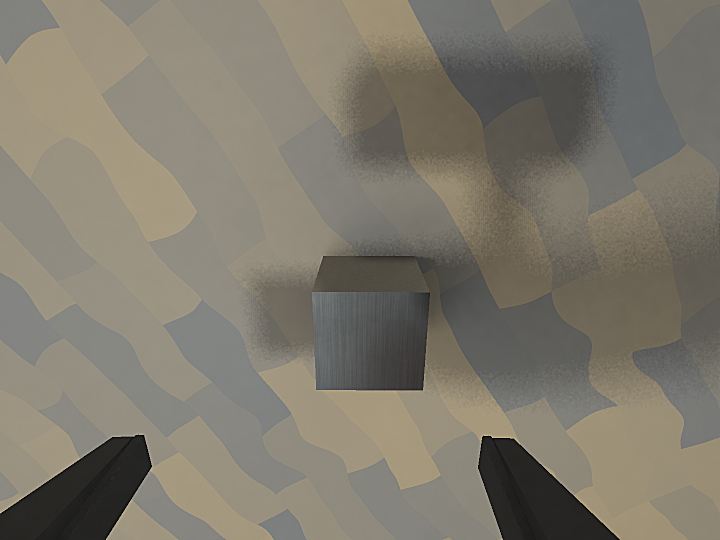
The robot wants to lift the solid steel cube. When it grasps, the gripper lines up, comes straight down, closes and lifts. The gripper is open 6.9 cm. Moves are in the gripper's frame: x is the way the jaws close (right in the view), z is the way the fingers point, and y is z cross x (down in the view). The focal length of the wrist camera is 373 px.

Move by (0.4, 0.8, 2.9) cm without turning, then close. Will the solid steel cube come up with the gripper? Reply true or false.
false

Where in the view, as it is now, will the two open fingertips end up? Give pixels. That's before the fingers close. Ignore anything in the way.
(222, 389) and (460, 390)

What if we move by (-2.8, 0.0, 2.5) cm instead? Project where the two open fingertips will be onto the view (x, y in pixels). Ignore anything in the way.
(93, 377) and (347, 378)
